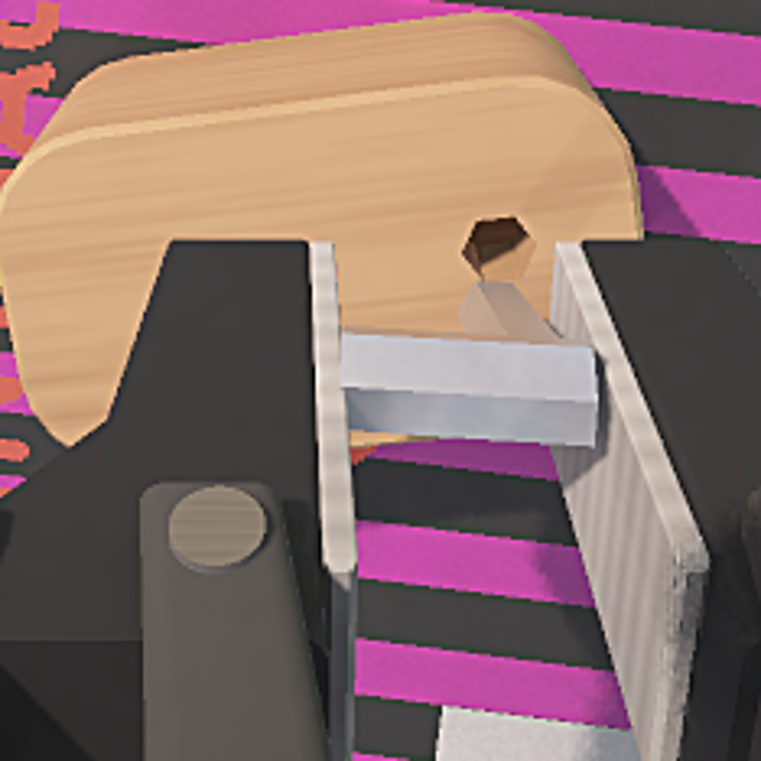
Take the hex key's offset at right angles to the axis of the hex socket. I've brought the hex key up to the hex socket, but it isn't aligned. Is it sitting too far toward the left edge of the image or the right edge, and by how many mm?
The left edge, 2 mm
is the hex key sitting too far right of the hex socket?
no
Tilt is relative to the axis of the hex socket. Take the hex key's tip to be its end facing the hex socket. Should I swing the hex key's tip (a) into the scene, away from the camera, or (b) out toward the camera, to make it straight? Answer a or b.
b
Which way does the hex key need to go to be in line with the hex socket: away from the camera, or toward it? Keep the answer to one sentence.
It needs to go toward the camera.
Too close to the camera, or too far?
Too far.
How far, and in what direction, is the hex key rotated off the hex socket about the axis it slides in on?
9.1 degrees clockwise
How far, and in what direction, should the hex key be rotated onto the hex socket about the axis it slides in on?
9.1 degrees counterclockwise
